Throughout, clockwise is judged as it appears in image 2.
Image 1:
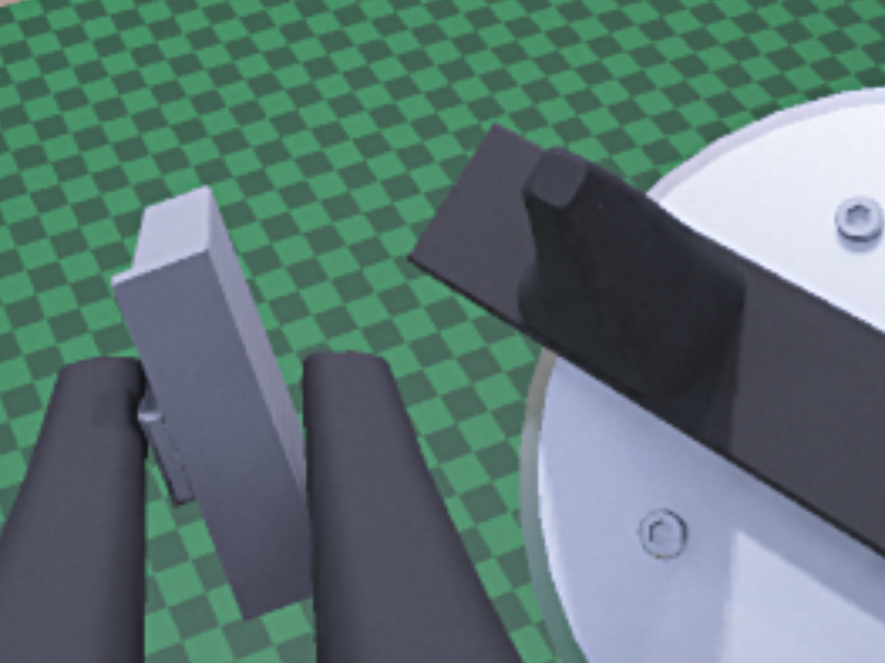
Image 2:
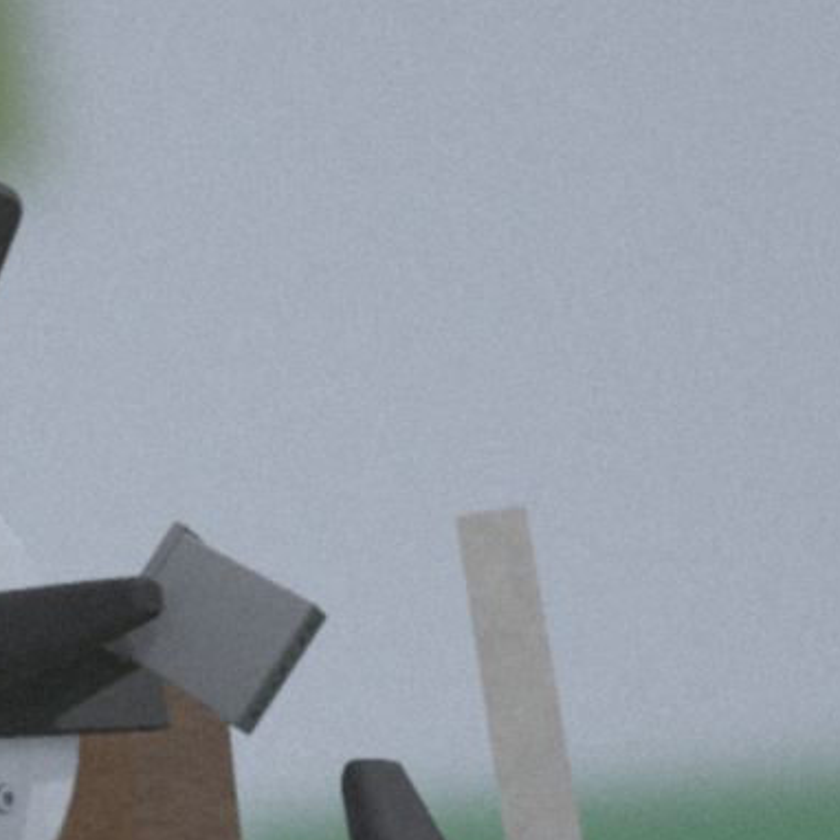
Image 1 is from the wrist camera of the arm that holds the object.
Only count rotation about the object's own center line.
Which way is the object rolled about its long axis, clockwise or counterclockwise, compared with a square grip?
Clockwise

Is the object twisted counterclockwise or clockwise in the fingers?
Clockwise
